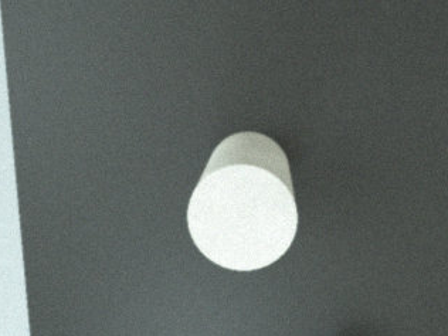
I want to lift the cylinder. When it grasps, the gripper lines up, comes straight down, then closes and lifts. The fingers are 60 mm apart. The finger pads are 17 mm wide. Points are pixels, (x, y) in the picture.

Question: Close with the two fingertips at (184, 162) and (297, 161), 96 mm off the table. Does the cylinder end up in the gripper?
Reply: No.
